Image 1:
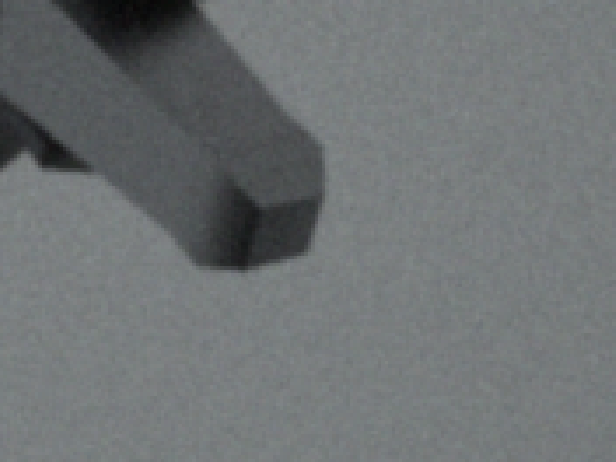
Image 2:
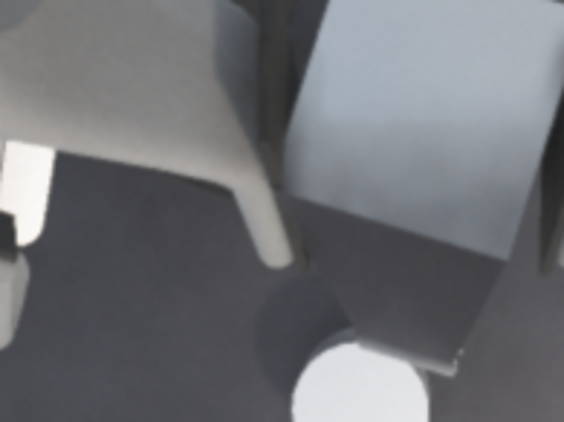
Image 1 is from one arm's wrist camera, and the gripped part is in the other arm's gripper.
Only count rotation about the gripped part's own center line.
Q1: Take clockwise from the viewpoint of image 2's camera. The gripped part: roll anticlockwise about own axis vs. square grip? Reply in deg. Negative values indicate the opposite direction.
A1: -17
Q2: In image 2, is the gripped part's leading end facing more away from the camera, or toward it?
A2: away
